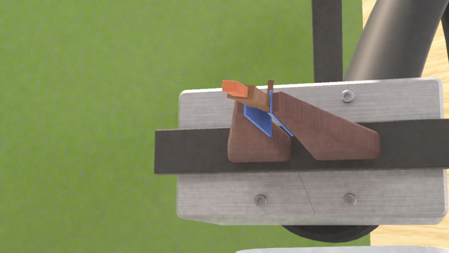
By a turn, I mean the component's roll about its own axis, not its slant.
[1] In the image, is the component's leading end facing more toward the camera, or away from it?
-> toward

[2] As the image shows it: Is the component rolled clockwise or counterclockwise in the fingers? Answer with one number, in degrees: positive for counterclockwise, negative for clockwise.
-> -7
